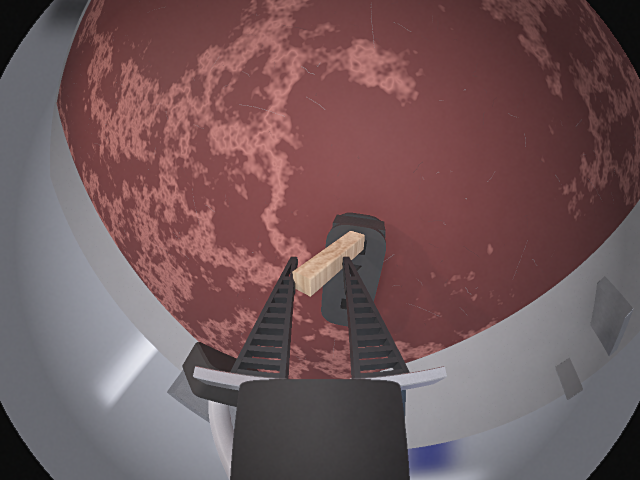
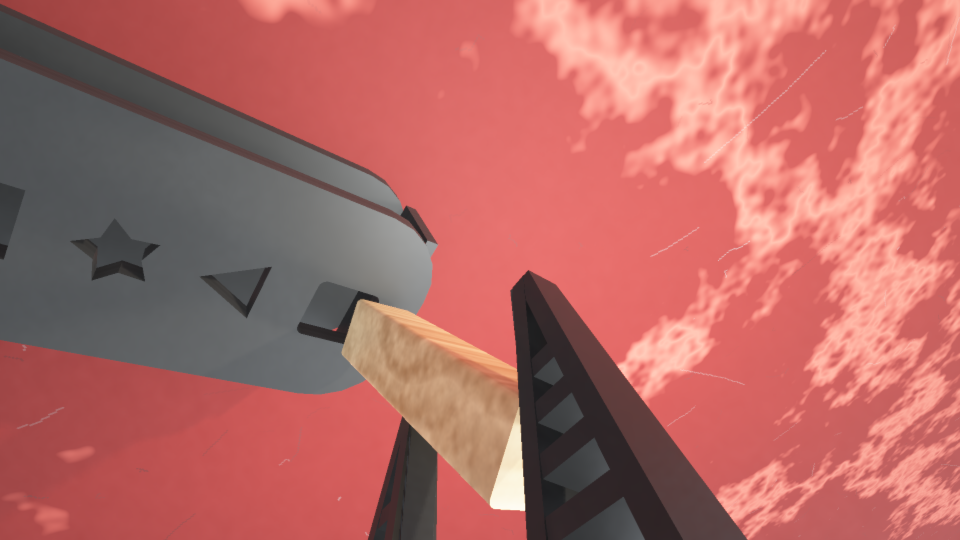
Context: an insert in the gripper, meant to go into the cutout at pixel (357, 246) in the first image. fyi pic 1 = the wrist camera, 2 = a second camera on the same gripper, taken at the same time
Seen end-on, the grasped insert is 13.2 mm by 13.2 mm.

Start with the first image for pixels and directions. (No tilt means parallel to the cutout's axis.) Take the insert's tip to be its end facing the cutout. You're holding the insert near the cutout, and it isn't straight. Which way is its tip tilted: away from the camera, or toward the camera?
toward
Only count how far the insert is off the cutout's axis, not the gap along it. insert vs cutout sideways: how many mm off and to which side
1.5 mm, left
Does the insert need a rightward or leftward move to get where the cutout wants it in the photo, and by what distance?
Rightward, 1.5 mm
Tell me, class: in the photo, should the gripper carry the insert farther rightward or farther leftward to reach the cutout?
It should carry it farther rightward.
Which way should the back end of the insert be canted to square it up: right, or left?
It should be canted right.
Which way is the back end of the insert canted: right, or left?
It's canted left.
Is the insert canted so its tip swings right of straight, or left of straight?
Right
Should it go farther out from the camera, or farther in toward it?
Farther out from the camera, 7.9 mm.
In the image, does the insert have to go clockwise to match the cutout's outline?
Yes.
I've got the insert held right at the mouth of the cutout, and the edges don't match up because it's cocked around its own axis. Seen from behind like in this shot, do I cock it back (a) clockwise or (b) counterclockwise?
a
